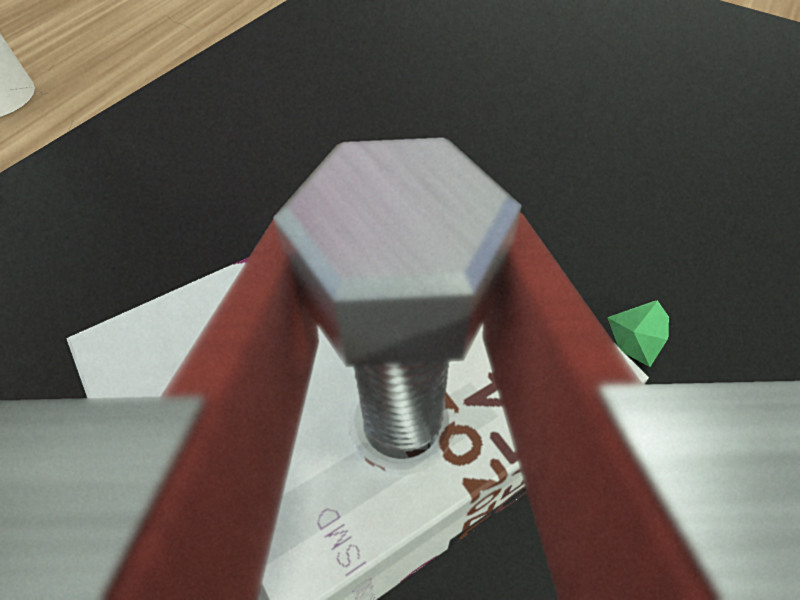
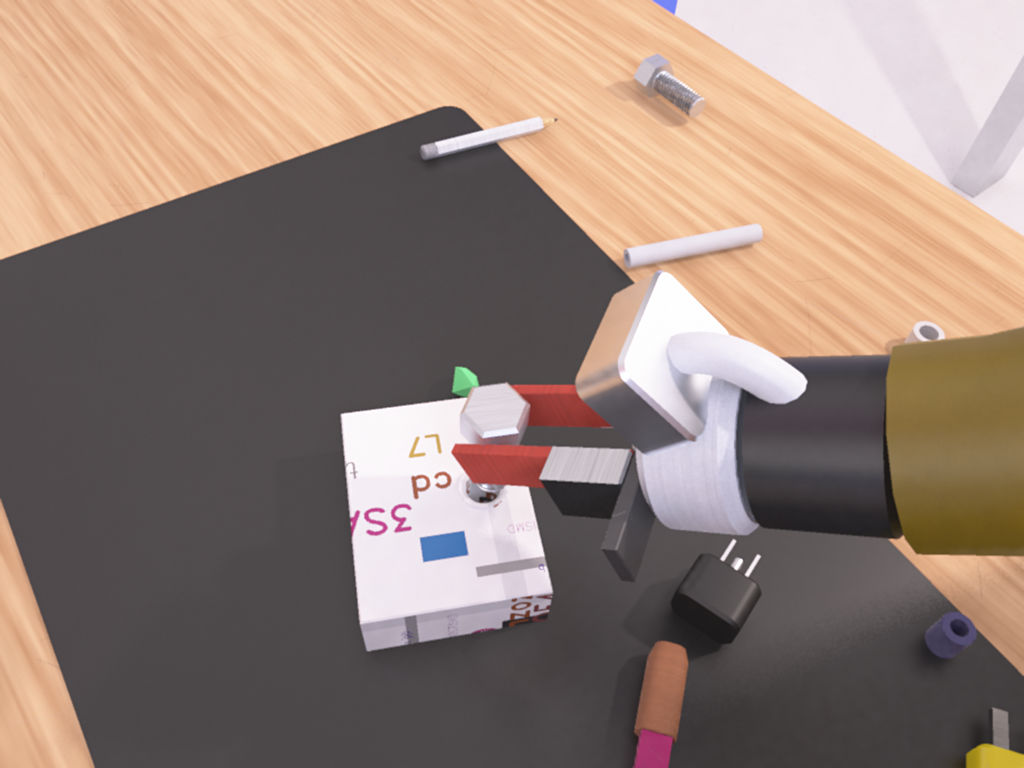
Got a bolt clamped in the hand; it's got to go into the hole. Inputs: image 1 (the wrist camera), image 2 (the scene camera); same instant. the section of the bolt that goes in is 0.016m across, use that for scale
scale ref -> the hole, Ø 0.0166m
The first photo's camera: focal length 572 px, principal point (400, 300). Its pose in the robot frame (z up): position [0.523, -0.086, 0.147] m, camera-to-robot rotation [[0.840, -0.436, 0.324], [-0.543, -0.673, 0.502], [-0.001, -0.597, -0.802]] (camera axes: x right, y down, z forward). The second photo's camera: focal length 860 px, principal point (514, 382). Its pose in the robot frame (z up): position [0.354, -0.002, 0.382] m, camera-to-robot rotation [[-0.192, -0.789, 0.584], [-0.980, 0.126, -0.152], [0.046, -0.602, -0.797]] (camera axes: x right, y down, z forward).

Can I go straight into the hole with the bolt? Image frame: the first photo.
Not yet. Shift the bolt 4 mm to the far side. Then guide it straight in.
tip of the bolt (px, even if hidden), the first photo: (402, 413)
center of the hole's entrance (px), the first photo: (401, 417)
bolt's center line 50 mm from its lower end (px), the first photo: (398, 238)
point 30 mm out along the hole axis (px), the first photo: (401, 341)
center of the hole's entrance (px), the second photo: (483, 486)
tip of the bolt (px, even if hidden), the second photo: (491, 477)
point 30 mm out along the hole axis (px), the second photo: (484, 451)
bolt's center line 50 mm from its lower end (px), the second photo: (494, 415)
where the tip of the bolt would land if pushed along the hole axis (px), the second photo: (490, 488)
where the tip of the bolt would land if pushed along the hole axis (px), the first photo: (402, 434)

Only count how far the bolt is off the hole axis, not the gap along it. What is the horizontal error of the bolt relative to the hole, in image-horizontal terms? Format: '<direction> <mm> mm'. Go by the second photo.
right 4 mm

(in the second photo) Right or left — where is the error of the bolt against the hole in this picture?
Right
